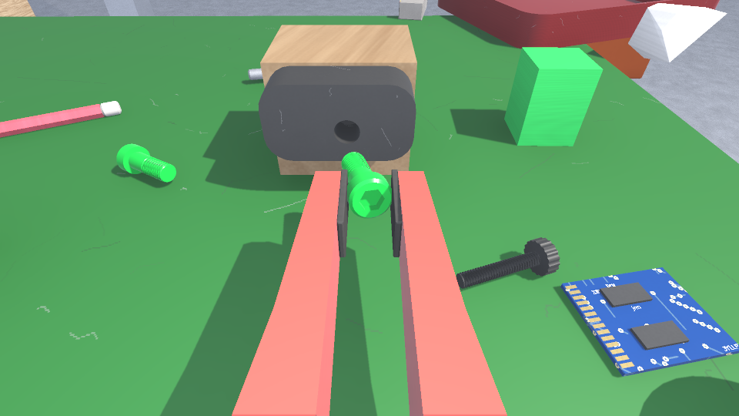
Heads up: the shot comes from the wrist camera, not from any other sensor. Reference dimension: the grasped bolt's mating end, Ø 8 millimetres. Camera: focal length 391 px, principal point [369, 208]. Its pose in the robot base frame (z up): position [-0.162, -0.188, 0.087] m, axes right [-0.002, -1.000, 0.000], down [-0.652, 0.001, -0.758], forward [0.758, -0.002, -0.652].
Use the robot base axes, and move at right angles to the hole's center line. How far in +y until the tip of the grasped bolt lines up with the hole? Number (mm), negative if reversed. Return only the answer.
3

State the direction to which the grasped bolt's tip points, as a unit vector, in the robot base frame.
[0.96, 0.24, -0.17]

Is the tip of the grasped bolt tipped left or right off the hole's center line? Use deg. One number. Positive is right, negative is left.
-13

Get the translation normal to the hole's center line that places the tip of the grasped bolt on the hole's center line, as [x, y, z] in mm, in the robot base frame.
[0.0, 2.7, 0.7]

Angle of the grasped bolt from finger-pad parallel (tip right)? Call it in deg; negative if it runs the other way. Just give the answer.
-14

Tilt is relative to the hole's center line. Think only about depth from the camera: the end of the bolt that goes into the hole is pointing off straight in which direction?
Away from the camera

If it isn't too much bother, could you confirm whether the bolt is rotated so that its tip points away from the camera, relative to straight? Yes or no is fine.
Yes
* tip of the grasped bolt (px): [352, 162]
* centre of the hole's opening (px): [346, 132]
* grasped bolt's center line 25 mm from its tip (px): [371, 200]
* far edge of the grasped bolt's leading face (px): [352, 173]
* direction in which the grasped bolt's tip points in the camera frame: [-0.24, -0.50, 0.83]
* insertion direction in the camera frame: [0.00, -0.65, 0.76]
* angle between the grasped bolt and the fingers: 17°
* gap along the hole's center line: 18 mm
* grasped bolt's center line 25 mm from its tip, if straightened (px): [350, 214]
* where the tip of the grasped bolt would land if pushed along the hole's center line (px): [354, 133]
